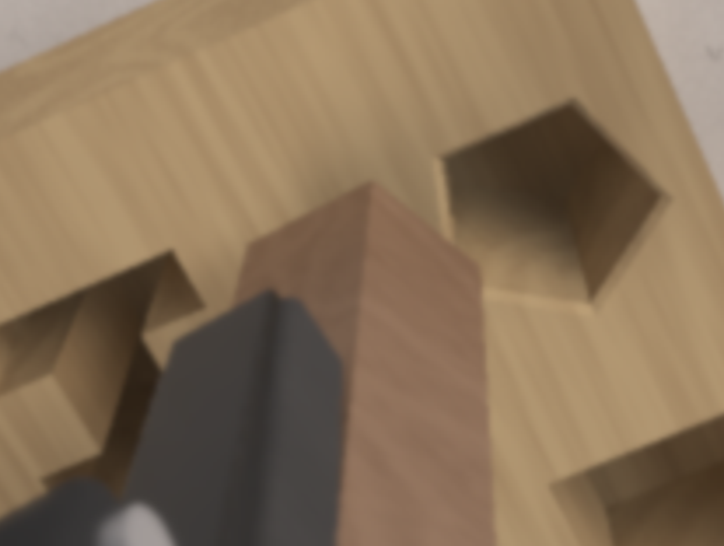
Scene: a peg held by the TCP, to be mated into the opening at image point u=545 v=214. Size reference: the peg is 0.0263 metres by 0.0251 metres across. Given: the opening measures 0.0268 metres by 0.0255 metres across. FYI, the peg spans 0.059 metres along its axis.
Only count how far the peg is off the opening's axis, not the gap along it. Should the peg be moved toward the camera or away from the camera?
toward the camera
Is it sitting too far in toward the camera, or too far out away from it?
Too far out away from it
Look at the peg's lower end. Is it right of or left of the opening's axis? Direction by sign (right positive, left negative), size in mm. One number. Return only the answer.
-22.0
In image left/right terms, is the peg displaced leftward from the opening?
Yes
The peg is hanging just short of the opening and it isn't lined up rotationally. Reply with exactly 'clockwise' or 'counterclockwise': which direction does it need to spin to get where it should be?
clockwise
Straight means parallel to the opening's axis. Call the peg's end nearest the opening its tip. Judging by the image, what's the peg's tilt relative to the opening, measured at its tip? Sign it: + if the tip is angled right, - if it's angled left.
2°
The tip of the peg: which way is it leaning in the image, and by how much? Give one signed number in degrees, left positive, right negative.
-2°
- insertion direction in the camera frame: [-0.03, -0.29, 0.96]
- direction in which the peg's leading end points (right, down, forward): [0.00, -0.31, 0.95]
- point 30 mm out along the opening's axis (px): [576, 359]
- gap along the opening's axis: 8.4 mm
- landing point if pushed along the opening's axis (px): [362, 251]
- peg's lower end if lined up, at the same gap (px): [553, 249]
